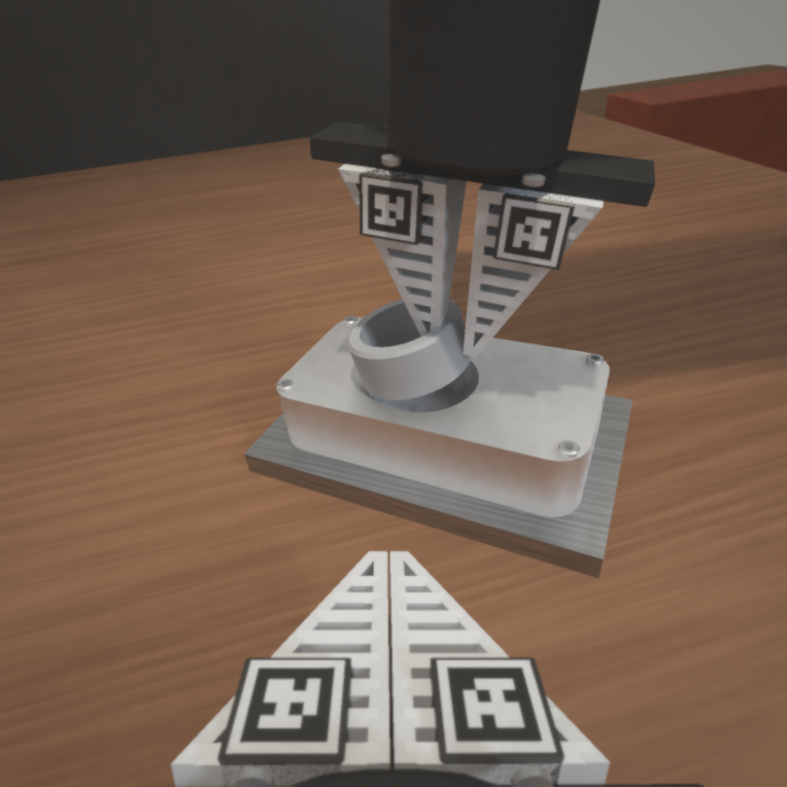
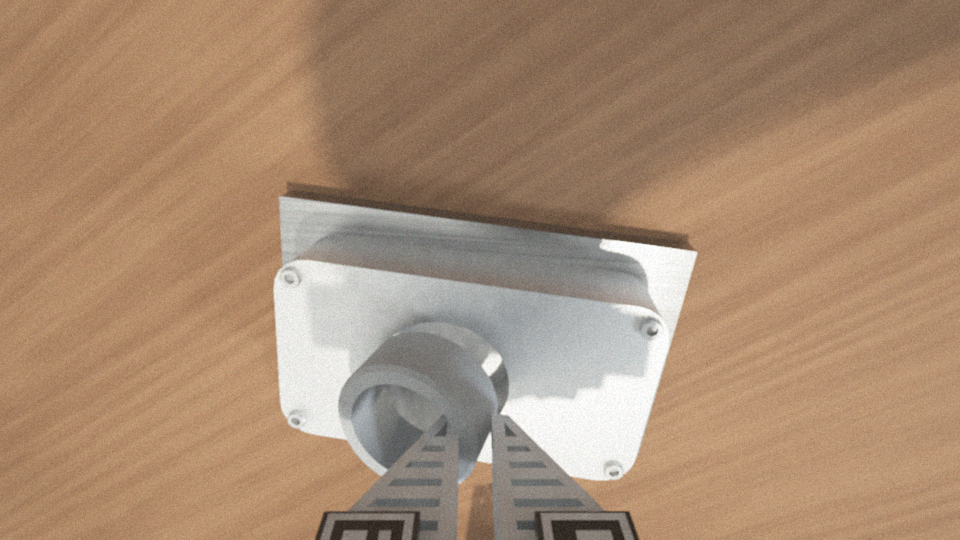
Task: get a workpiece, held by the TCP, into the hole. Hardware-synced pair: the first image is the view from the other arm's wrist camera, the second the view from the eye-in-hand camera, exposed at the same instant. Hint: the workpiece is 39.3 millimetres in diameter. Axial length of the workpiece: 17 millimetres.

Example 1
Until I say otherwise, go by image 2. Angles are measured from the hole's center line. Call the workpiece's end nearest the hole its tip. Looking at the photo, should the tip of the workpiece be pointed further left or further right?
It should be pointed further left.

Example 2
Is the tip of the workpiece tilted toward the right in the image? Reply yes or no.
yes

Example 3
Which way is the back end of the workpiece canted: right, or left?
It's canted left.

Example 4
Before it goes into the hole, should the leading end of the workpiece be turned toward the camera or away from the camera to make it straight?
away

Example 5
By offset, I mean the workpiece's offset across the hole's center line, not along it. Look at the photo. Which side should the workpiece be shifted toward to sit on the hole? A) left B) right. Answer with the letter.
B

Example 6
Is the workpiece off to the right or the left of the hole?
It's off to the left.
